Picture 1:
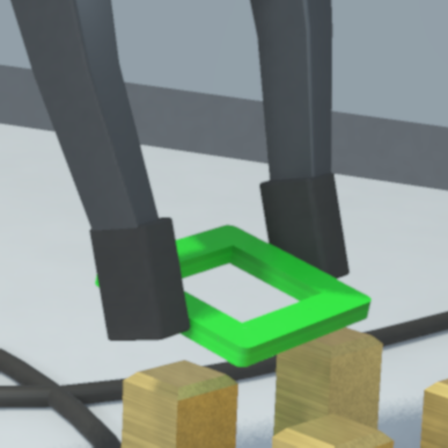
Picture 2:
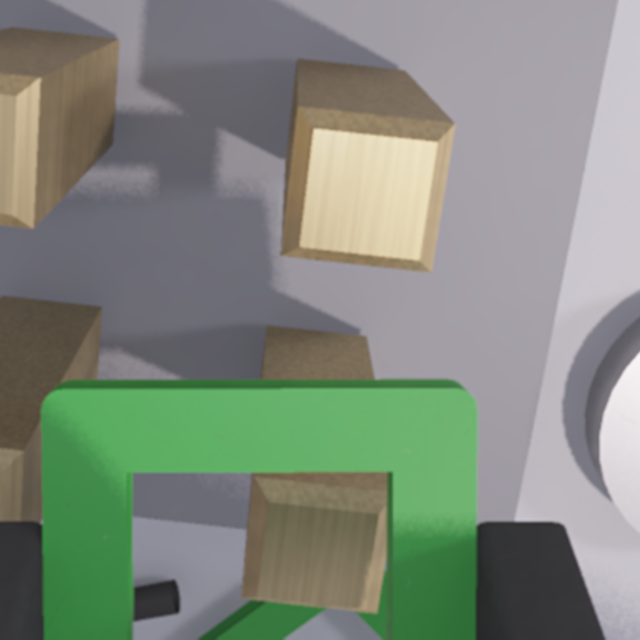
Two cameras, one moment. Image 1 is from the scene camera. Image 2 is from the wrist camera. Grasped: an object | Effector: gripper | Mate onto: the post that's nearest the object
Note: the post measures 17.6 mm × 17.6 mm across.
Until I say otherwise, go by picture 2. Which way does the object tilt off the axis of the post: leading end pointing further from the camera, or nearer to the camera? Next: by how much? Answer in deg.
further, 12°
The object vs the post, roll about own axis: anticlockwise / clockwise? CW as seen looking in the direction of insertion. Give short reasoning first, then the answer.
Across its leading end, its midline runs from (53, 583) to (465, 581)
Matched to the post, that would run from (54, 561) to (464, 603)
So it's rolled about 6° anticlockwise
So: anticlockwise
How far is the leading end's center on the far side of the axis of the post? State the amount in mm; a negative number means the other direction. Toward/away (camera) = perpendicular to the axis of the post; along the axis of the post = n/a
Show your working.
Picture 2: leading end at (259, 582), post at (317, 556)
Picture 1: leading end at (233, 301), post at (181, 373)
Let g be the gap along the axis, d the offset away from picture 2's camera, and s the offset to the right in picture 2
s ≈ -6.5 mm
In picture 2 it looks 2.5 mm out along the axis: 0.57 g + 0.82 d + 0.04 s = 2.5
In picture 1 it looks 15.7 mm out along the axis: 0.95 g + 0.21 d - 0.24 s = 15.7
Solving: g = 16.7 mm, d = -8.2 mm
So: -8.2
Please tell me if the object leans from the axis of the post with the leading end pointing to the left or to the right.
left
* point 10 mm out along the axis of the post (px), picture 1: (183, 329)
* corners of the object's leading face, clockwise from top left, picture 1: (90, 283), (226, 241), (371, 318), (241, 369)
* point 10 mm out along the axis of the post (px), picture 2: (319, 609)
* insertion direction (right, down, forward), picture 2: [0.03, -0.26, 0.96]
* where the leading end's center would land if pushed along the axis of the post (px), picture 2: (264, 496)
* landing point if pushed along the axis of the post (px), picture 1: (230, 374)
